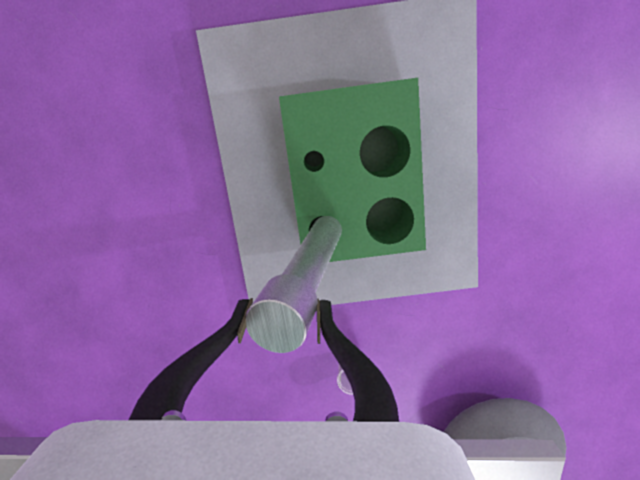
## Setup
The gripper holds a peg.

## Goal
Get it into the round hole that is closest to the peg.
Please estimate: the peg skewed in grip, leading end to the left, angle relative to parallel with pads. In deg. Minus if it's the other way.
-13
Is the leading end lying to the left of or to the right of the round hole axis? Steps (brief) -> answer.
Leading end at x=327, y=229, round hole at x=322, y=229
Gap along the axis ≈ 4.6 mm
Pushed straight in, it lands at x=327, y=227
Its miss has a component of 4.7 px to the right
Scale that way ≈ 1.54 px/mm
Offset = 4.7 / 1.54 = 3.1 mm
Answer: right
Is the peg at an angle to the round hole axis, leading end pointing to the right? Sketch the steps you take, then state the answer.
Leading end at x=327, y=229
50 mm back along its center line: x=308, y=264
If it were straight, that would be at x=331, y=253
The difference has a component of 22.8 px to the left
At about 1.95 px/mm, that's 22.8 / 1.95 = 11.7 mm
Its back end leans asin(11.7 / 50) = 14° that way, so its leading end points to the right
Answer: yes
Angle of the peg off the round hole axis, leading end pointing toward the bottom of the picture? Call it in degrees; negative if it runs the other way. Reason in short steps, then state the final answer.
Leading end at x=327, y=229
50 mm back along its center line: x=308, y=264
If it were straight, that would be at x=331, y=253
The difference has a component of 11.8 px toward the bottom of the picture
At about 1.84 px/mm, that's 11.8 / 1.84 = 6.4 mm
Its back end leans asin(6.4 / 50) = 7° that way, so its leading end points toward the top of the picture
Answer: -7
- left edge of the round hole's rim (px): x=308, y=229
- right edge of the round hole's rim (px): x=336, y=229
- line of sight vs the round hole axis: 15 degrees
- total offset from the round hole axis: 3.4 mm
